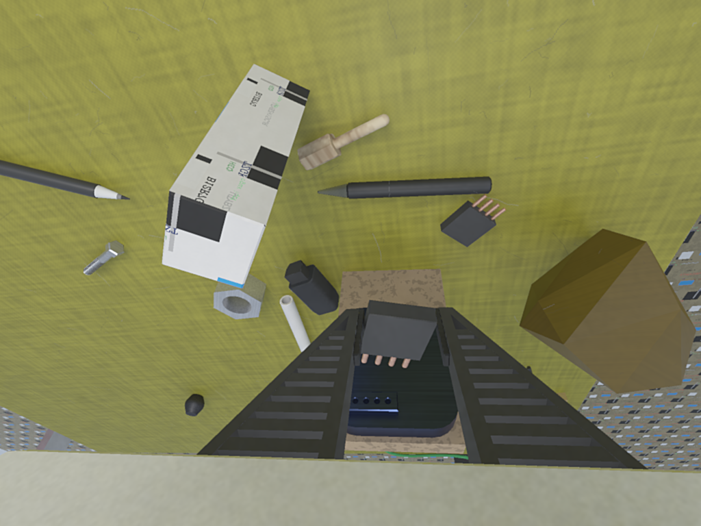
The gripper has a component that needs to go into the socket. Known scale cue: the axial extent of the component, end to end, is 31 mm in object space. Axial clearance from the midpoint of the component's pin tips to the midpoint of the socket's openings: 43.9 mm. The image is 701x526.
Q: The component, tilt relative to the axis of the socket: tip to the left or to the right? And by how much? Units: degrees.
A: left, 13°
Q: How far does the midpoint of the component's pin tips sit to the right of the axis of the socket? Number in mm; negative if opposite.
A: +7
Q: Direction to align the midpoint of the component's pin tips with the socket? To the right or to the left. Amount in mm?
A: left, 7 mm
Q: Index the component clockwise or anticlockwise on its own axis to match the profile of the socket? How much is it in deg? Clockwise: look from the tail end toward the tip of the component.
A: 0°
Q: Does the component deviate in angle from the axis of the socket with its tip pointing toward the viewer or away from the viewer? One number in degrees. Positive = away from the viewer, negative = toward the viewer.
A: -1
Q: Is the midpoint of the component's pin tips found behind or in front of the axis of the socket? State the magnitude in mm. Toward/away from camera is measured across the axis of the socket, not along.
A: in front, 5 mm
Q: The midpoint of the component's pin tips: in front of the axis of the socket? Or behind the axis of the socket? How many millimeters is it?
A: in front, 5 mm
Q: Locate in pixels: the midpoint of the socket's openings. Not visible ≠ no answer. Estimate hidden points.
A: [371, 400]
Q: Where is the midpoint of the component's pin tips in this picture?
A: [384, 363]
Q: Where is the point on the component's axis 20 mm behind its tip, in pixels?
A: [395, 331]
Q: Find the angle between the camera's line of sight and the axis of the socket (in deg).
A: 23°
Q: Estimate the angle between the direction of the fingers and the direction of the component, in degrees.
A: 70°
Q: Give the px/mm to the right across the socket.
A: 2.1
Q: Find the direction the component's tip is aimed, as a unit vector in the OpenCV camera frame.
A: [-0.12, 0.71, 0.69]
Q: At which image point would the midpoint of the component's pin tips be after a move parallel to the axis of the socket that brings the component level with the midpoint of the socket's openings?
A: [388, 410]
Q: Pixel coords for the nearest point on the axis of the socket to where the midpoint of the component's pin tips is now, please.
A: [364, 352]
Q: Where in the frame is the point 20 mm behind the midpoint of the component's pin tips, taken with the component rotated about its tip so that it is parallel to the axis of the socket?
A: [382, 333]
